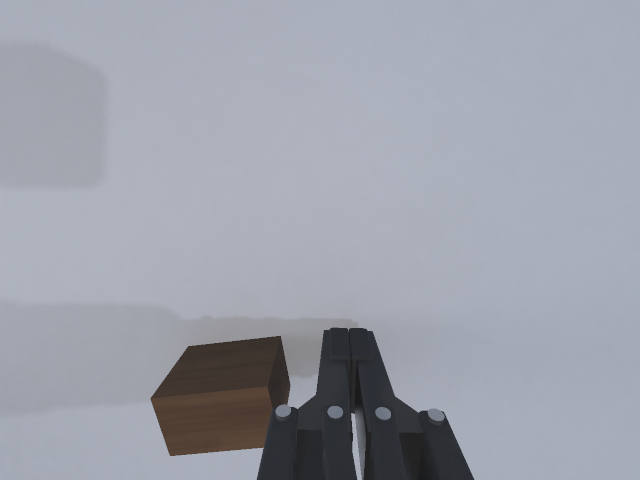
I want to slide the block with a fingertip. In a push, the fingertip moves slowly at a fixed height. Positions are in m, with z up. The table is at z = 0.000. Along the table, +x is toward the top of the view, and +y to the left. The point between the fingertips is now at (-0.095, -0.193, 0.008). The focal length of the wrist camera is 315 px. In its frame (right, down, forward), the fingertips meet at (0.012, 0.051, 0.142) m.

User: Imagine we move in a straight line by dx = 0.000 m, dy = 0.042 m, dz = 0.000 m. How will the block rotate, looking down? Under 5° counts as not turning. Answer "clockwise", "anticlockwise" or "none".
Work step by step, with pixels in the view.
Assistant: The push goes from (347, 353) to (255, 352).
In the view, it goes mostly left.
The center of mass is at (229, 391). Projected to the push's height, it's at (235, 377).
The push's line passes above the center of mass.
Pushing left, above the center of mass, turns it counterclockwise.
Answer: anticlockwise

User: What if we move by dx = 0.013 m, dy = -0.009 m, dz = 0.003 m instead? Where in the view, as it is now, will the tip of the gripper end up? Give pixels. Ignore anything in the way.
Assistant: (370, 331)

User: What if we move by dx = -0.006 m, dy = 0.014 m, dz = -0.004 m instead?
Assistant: (315, 358)
